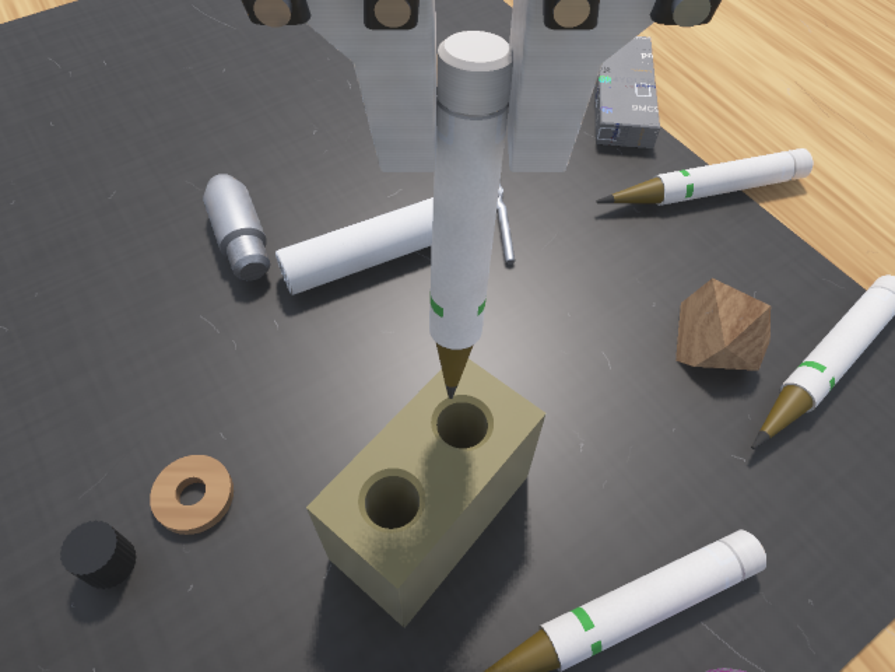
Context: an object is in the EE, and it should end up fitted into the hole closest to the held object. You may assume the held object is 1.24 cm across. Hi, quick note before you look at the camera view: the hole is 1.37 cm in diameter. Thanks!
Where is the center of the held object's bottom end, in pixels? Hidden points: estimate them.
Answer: [450, 397]
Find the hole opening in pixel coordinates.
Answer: [462, 422]
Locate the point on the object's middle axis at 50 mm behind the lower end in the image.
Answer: [461, 255]
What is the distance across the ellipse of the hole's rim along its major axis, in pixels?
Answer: 52 px
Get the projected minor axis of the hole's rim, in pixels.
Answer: 46 px
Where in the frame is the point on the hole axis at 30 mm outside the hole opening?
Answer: [466, 363]
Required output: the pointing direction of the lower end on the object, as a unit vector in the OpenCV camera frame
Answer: [-0.04, 0.66, 0.75]
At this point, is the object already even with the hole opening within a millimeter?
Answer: No
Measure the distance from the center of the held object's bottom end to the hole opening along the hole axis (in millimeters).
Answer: 4.9 mm
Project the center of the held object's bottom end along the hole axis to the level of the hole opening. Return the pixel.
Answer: [450, 406]
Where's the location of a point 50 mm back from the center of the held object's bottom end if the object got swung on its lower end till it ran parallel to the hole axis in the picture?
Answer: [455, 278]
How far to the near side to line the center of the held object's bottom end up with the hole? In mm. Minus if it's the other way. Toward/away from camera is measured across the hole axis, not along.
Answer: 4.7
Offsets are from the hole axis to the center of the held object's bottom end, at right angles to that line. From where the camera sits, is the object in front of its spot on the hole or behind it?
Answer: behind
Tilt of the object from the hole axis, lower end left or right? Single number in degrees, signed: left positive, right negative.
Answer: 1.0
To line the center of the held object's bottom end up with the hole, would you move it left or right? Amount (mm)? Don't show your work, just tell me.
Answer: Right, 3.5 mm
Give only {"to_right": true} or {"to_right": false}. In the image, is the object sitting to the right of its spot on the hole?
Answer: {"to_right": false}
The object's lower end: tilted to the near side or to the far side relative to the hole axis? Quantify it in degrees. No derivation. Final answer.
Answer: Near side, 7.5 degrees
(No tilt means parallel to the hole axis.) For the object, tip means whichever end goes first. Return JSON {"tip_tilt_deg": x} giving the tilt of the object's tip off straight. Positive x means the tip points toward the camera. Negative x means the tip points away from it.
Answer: {"tip_tilt_deg": 7.5}
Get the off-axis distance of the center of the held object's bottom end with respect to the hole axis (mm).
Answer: 5.8 mm
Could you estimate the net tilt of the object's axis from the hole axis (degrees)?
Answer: 7.6 degrees
